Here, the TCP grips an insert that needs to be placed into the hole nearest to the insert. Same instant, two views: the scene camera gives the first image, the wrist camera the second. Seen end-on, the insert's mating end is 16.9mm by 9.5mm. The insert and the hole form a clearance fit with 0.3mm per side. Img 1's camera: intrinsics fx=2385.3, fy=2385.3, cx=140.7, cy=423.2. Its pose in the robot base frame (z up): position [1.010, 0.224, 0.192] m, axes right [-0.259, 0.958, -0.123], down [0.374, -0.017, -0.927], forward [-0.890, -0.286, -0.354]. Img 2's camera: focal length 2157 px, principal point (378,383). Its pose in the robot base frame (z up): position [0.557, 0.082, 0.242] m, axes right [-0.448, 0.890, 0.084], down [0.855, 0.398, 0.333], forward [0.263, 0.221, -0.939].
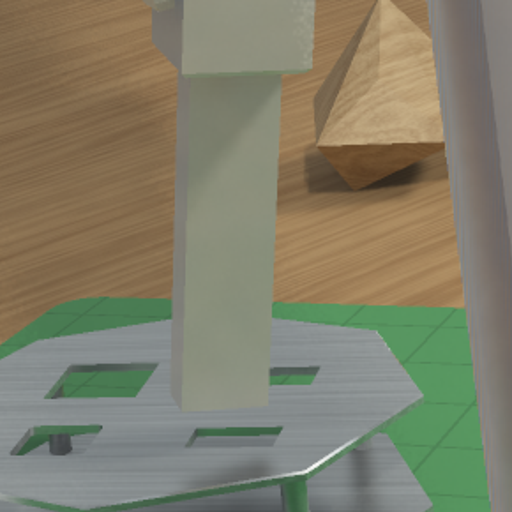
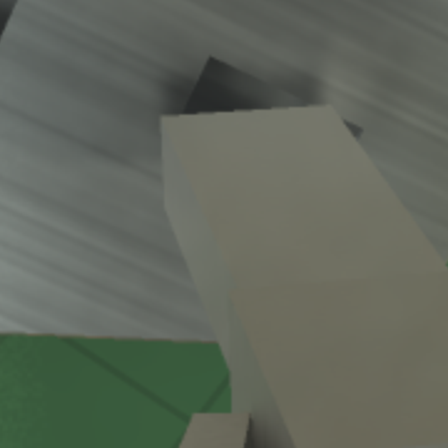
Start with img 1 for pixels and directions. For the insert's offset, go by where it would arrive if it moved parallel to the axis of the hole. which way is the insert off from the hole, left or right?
left

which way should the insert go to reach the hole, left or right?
right

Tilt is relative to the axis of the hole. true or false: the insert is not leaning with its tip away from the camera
false

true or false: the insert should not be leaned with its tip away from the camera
true

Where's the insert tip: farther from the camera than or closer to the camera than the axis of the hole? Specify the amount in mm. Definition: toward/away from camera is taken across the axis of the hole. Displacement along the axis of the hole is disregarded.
1 mm closer

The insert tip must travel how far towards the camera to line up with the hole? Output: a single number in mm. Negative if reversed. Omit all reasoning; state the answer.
-1

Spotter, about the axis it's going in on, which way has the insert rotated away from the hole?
Counterclockwise

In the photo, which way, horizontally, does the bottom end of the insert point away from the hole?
Left
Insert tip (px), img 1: (218,399)
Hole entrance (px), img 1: (233,437)
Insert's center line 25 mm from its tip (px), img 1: (222,275)
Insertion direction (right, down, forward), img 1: [0.12, 0.93, 0.35]
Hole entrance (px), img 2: (266,136)
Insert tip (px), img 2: (247,157)
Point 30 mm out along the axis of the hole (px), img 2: (277,212)
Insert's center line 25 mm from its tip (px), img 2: (292,239)
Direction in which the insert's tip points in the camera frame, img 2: [-0.21, -0.38, 0.90]
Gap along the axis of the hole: 8 mm
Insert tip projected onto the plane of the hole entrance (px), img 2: (245,138)
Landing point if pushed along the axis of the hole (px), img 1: (223,439)
